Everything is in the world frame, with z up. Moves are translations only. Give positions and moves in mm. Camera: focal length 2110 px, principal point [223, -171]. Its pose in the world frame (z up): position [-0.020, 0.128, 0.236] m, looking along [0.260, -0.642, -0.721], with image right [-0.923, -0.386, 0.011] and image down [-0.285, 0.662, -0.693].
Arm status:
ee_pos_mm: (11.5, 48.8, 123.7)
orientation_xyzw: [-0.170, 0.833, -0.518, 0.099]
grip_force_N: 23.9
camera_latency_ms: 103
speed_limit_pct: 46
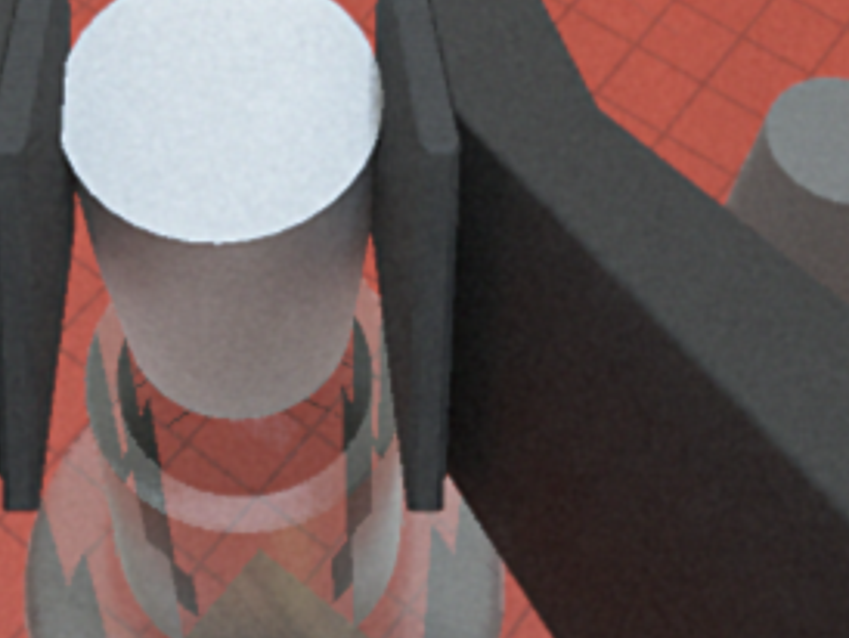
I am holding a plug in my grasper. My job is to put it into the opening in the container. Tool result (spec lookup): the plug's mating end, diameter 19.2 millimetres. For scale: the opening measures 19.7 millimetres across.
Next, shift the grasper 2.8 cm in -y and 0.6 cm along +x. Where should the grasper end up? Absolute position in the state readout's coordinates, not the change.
(17.5, 20.8, 123.7)
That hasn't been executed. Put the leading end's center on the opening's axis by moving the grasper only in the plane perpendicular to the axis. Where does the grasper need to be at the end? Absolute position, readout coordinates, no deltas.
(11.5, 48.9, 123.7)
